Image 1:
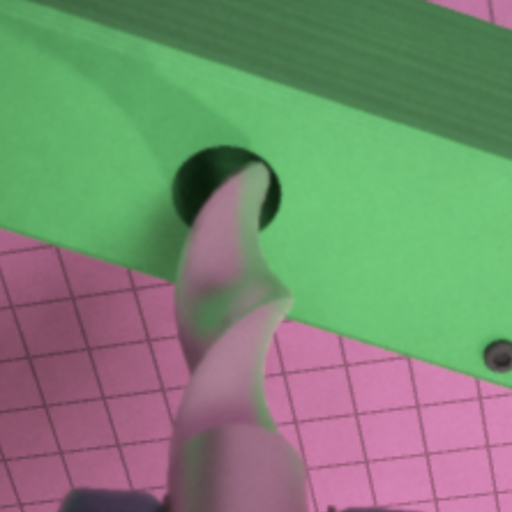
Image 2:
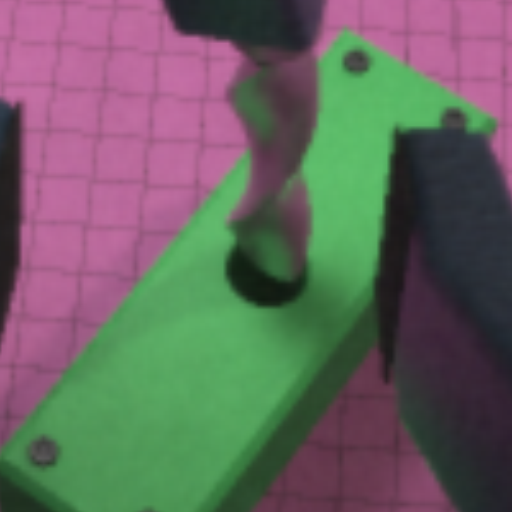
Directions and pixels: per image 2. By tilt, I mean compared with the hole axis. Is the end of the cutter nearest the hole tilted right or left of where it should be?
right
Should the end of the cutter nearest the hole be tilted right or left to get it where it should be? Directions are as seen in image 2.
left
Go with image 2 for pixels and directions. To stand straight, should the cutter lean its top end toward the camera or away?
toward
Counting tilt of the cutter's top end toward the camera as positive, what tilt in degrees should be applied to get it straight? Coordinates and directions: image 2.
4°
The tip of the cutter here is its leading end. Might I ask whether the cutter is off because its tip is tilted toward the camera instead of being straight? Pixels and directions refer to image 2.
Yes
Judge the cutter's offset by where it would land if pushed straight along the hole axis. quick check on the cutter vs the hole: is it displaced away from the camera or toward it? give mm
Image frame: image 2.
away from the camera, 1.0 mm
